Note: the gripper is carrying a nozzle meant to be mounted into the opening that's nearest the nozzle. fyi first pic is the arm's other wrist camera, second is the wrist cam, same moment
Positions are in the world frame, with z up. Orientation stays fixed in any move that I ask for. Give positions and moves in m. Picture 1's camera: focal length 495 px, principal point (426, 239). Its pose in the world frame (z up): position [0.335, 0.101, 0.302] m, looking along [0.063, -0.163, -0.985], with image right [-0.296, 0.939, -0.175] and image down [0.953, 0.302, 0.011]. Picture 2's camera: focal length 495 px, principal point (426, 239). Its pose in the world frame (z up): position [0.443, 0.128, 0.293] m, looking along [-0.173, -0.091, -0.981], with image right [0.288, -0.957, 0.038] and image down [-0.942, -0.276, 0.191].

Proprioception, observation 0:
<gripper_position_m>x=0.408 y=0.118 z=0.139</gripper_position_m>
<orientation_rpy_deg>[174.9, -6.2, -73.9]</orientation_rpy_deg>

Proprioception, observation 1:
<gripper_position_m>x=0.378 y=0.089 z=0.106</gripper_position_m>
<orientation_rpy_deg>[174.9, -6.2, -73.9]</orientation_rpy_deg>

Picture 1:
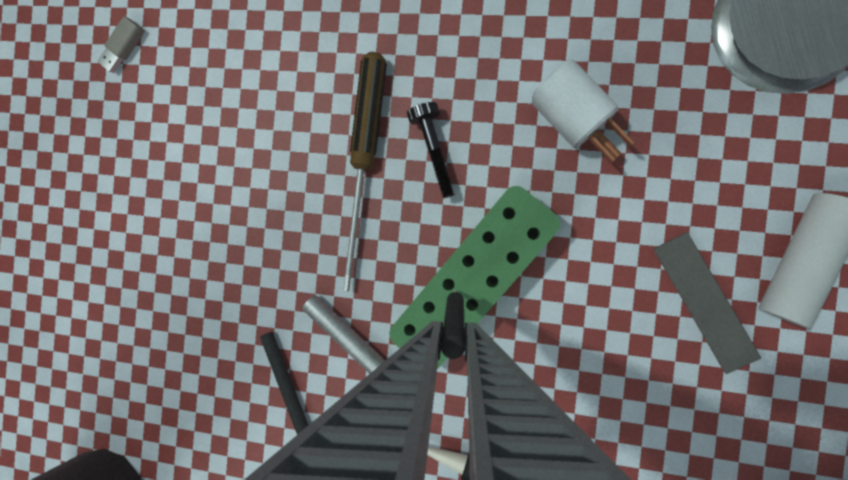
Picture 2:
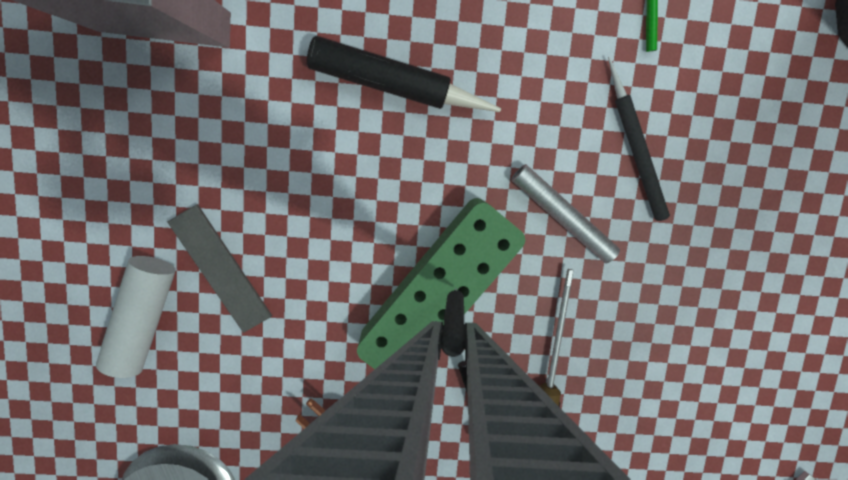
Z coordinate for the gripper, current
0.106 m

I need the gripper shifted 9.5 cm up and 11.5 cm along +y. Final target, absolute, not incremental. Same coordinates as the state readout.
x=0.378 y=0.204 z=0.201
